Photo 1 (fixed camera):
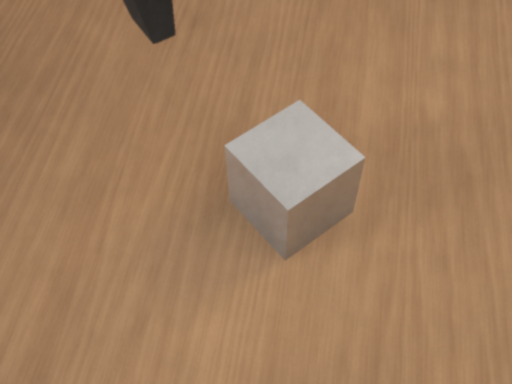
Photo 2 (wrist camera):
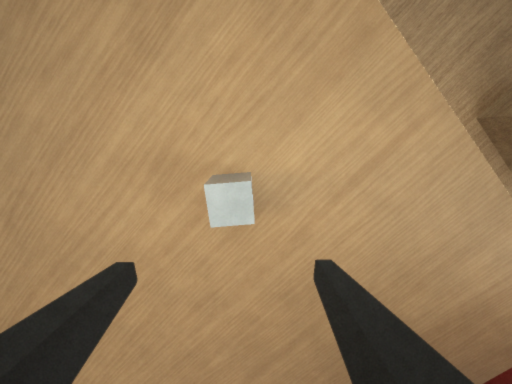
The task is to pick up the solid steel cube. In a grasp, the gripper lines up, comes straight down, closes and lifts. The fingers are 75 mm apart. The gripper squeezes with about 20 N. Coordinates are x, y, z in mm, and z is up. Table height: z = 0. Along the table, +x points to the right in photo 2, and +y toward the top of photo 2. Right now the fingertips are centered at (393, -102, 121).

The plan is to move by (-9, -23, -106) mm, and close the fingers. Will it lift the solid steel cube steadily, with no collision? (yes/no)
yes
